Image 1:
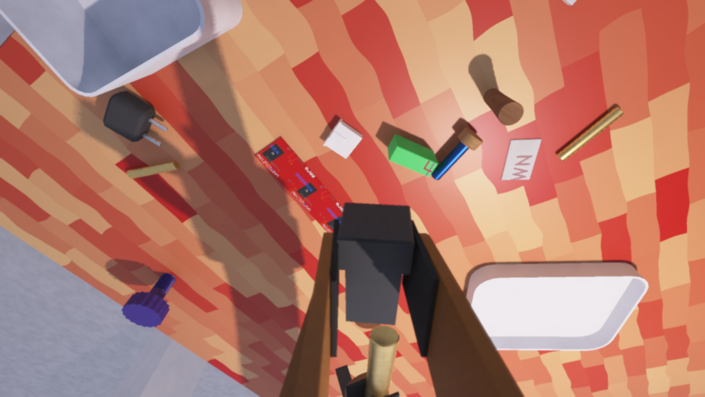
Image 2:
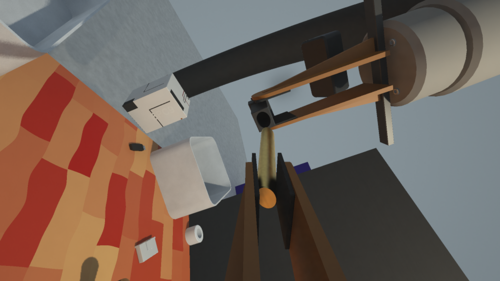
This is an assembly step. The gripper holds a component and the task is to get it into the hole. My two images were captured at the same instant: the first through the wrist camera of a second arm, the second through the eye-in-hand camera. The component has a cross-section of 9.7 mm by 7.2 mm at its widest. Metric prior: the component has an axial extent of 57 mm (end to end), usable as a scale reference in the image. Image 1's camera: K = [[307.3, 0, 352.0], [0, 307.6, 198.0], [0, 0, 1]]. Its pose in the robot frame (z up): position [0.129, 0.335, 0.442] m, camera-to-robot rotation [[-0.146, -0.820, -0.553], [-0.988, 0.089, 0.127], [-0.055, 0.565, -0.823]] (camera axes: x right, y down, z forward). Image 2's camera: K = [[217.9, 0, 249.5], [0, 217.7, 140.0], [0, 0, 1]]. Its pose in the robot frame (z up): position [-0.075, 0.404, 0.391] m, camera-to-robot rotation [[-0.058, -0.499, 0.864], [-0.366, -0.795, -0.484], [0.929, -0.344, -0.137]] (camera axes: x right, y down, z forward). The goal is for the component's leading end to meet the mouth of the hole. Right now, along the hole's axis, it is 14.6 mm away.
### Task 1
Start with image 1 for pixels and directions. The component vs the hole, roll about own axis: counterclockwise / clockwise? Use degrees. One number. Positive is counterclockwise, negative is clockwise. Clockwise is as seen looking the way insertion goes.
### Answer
-3
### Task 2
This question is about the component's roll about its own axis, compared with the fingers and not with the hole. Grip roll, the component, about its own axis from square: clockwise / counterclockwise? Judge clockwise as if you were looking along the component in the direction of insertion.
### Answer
Counterclockwise
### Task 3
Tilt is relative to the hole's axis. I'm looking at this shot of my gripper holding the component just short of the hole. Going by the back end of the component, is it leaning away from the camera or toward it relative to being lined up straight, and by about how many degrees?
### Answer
Away from the camera, 5°
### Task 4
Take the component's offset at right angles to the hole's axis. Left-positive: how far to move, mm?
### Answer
4.8 mm
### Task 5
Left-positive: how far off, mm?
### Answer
-4.8 mm
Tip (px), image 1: (384, 335)
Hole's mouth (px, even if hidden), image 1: (371, 306)
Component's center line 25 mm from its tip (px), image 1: (380, 367)
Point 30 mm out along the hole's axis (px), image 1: (367, 360)
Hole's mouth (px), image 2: (263, 119)
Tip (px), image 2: (267, 134)
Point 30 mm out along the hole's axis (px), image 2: (267, 136)
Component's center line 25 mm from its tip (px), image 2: (267, 154)
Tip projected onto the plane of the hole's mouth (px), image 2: (265, 126)
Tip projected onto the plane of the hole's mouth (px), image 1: (387, 307)
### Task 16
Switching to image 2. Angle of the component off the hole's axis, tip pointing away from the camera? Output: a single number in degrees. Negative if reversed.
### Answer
-1
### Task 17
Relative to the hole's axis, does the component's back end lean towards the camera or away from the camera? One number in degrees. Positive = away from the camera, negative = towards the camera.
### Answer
1
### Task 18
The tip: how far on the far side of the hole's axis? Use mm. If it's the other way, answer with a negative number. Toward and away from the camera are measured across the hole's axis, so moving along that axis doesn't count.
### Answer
4.8
